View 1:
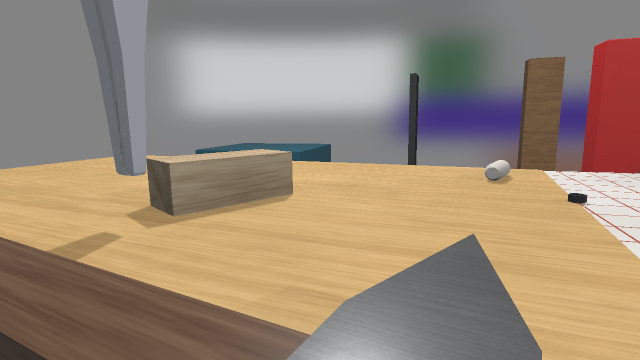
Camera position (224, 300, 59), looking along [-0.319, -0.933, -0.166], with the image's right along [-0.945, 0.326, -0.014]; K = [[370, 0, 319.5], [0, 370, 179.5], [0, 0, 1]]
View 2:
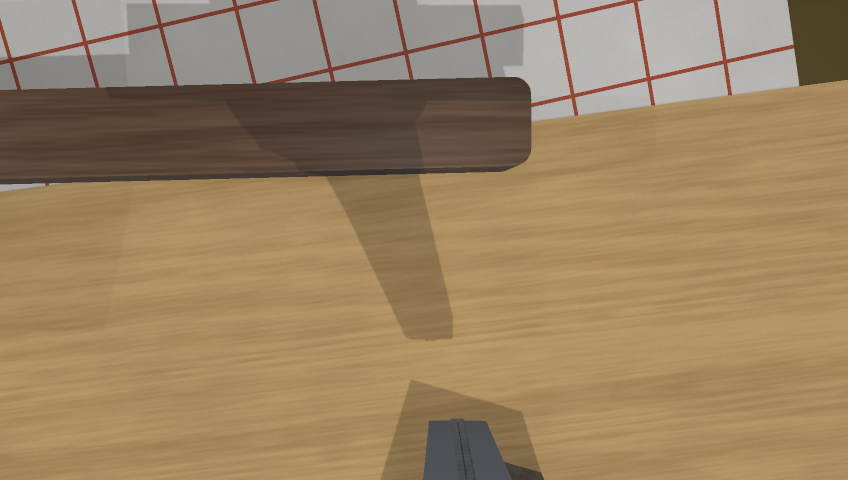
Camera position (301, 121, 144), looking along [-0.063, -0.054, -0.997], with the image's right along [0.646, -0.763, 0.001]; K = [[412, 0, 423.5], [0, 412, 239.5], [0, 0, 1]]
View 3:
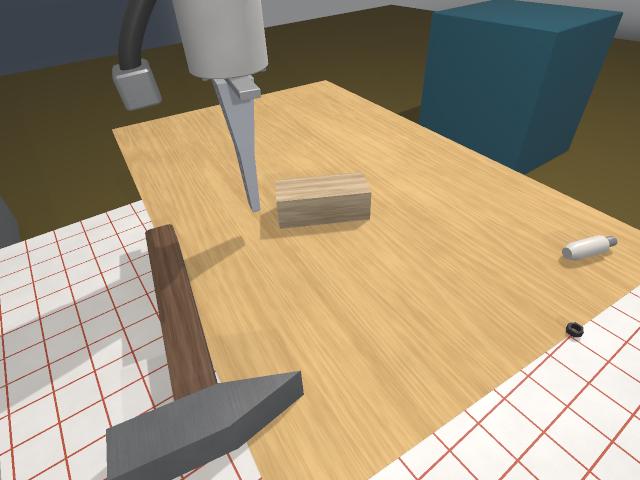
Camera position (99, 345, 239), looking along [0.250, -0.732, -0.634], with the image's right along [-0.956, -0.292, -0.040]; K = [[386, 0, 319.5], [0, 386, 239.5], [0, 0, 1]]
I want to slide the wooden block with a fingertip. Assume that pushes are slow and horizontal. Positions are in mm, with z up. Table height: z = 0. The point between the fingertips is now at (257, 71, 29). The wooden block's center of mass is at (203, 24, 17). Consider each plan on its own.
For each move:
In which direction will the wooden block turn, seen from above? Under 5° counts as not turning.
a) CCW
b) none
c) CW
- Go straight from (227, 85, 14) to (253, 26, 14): c
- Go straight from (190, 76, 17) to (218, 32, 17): c
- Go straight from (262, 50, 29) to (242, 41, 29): b
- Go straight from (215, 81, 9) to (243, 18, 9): c
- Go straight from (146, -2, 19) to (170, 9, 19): b
